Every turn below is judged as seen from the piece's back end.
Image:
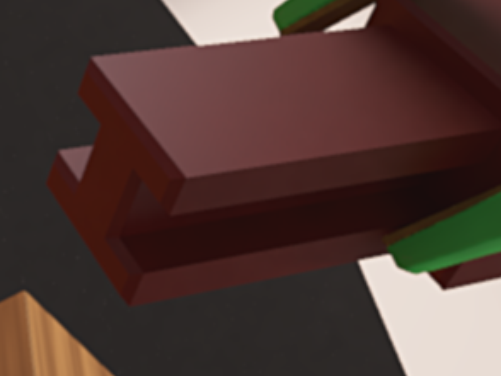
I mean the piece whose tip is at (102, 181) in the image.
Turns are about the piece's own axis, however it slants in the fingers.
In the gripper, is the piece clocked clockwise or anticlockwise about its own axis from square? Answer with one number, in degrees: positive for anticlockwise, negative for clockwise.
-18
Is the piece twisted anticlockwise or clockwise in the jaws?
Clockwise
